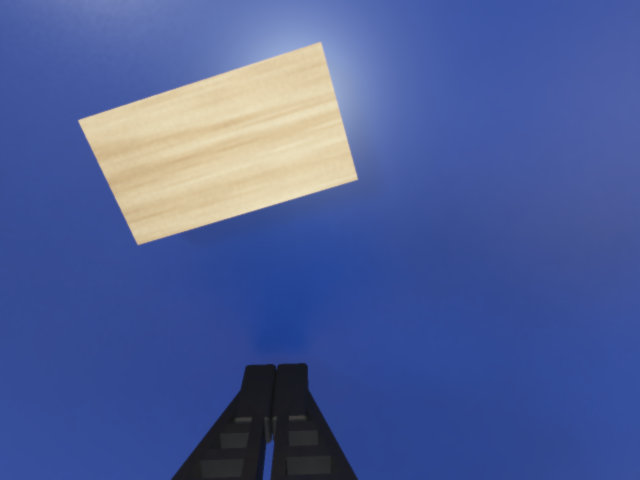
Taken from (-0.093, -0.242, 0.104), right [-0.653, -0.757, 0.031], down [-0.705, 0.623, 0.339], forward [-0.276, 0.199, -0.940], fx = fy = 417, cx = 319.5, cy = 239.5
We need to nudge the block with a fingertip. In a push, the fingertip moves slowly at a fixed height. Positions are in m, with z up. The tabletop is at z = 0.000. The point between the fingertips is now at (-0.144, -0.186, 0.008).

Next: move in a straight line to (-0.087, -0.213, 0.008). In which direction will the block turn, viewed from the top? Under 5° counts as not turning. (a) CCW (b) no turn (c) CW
c
